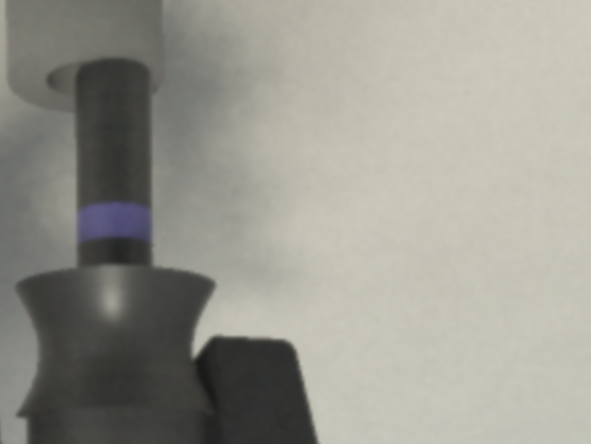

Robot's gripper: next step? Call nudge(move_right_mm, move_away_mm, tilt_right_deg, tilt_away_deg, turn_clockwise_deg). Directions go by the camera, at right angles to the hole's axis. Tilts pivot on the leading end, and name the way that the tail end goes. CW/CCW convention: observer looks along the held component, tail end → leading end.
nudge(-2.2, 1.4, 0, -1, 0)
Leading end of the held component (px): (113, 74)
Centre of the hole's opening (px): (85, 80)
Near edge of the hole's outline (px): (84, 61)
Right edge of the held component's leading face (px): (151, 73)
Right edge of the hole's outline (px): (124, 79)
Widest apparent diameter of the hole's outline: 78 px
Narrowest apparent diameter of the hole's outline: 35 px
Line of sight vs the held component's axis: 67°
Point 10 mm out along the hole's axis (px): (87, 207)
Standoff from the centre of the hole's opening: 0.2 mm
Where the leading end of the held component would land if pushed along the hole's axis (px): (113, 71)
